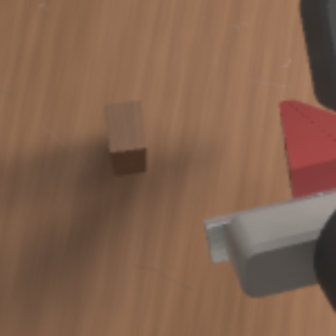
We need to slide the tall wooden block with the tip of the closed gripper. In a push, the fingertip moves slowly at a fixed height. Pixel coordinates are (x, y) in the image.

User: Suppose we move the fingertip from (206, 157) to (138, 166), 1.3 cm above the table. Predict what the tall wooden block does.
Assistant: It slides, and turns clockwise by about 30° (seen from above).

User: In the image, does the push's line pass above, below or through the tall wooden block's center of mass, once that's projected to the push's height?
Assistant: Below it
